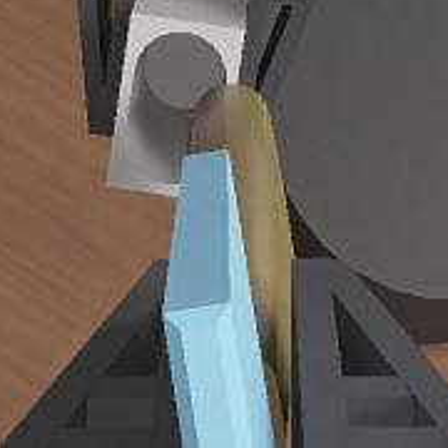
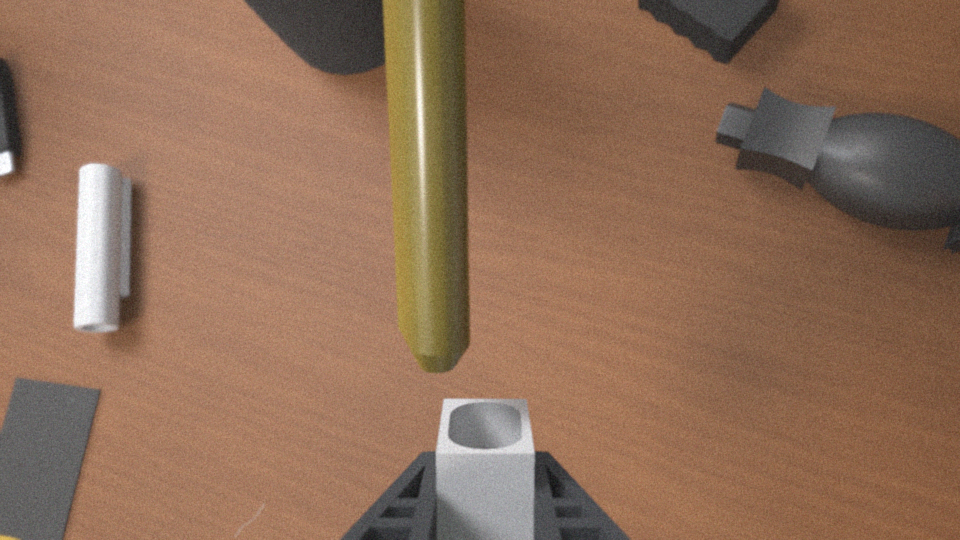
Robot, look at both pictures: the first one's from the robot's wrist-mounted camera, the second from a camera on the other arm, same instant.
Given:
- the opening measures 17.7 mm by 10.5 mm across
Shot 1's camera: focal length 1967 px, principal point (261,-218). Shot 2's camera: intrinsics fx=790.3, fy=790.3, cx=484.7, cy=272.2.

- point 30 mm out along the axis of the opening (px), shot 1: (159,184)

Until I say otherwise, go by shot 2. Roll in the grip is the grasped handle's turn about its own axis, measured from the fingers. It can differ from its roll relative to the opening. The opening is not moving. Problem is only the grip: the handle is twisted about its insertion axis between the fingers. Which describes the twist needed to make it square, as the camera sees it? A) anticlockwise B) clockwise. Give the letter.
B

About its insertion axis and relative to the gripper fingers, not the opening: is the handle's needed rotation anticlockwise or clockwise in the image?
clockwise
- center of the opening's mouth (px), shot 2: (485,423)
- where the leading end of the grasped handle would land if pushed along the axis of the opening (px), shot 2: (434,420)
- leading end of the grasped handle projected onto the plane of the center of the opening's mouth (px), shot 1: (237,128)

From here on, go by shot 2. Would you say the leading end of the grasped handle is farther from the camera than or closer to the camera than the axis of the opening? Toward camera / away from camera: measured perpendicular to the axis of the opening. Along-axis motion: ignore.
farther

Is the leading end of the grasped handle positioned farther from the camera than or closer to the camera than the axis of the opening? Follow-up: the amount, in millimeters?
farther, 1.5 mm

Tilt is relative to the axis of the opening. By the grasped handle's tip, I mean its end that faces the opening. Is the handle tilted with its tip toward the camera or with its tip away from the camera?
It's tilted 7.3° with its tip away from the camera.

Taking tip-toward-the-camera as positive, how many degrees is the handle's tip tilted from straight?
-7.3 degrees
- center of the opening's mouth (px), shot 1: (175,108)
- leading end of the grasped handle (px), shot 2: (433,359)
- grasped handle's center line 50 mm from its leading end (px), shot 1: (240,238)

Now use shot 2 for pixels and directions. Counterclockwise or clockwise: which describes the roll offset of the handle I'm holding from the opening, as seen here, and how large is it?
Counterclockwise, 17.7°.

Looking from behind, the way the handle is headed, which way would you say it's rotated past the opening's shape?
Counterclockwise.
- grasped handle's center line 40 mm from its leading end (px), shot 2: (425,71)
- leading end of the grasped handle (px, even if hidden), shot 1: (236,150)
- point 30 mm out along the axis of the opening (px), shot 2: (485,216)
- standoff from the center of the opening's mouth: 9.3 mm
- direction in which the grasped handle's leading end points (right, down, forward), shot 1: [-0.02, 0.04, 1.00]

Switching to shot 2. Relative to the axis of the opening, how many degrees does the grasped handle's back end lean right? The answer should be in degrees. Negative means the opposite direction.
-0.7

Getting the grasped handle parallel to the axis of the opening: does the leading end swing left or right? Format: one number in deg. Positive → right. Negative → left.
-0.7

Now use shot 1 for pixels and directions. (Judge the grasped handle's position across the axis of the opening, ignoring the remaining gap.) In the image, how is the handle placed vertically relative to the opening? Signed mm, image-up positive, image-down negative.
-2.3 mm

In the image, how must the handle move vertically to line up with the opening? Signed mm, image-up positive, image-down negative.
+2.3 mm
